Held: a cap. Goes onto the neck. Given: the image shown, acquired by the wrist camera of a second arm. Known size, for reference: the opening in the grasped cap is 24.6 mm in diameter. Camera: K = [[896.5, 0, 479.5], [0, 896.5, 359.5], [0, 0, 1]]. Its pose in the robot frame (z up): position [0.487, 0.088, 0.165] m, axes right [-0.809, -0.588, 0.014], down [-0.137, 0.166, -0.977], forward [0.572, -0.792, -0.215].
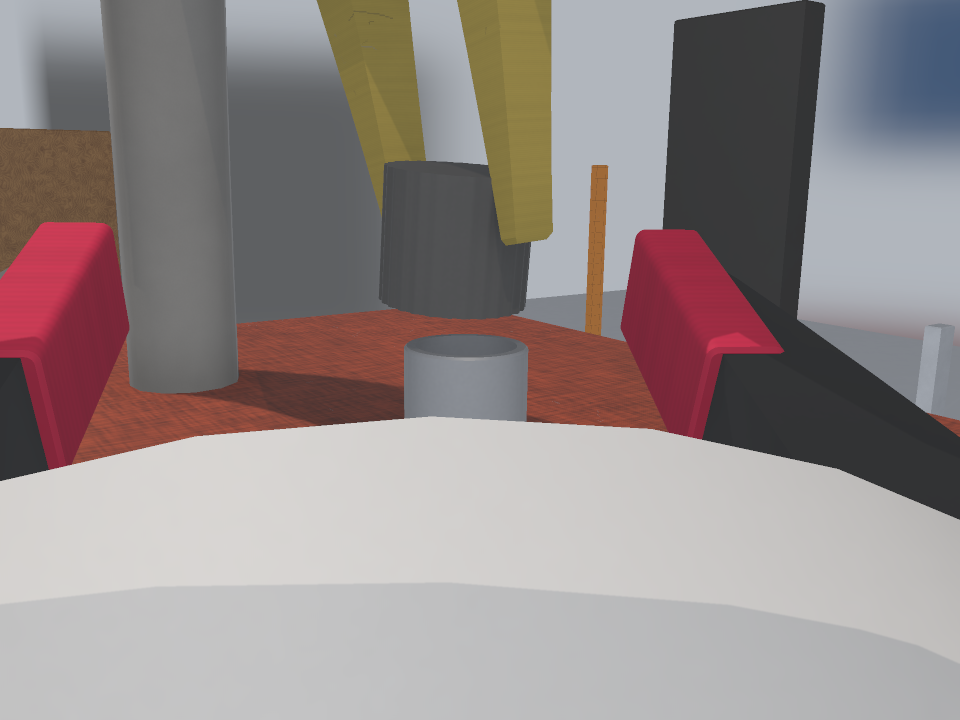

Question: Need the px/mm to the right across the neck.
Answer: 5.1
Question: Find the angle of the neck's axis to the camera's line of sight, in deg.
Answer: 79°
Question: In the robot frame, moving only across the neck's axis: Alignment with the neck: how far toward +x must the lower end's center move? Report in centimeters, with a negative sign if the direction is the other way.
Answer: -0.4
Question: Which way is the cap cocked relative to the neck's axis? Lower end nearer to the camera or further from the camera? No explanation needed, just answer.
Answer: Further
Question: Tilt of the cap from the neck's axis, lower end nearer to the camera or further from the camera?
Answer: Further
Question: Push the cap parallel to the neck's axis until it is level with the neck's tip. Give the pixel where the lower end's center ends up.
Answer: (451, 341)
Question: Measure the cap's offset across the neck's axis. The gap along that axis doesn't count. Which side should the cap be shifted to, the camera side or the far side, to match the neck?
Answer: The camera side, 3 mm.
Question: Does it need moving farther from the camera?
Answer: No.
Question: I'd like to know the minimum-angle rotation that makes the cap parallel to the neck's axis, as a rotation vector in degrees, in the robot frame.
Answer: [2, 5, 0]
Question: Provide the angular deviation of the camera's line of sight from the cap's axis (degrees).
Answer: 77°
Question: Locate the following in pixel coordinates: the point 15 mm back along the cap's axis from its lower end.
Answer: (457, 224)
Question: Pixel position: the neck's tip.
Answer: (466, 344)
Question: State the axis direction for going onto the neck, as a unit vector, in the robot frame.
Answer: [0.00, 0.00, -1.00]
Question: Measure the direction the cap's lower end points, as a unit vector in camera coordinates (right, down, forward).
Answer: [-0.07, 0.95, 0.29]
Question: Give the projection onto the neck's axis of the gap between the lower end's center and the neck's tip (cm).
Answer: 0.8 cm
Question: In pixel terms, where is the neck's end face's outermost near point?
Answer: (466, 357)
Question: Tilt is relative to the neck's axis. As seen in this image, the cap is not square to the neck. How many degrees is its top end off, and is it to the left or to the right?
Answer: 3 degrees, to the right
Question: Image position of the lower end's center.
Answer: (452, 300)
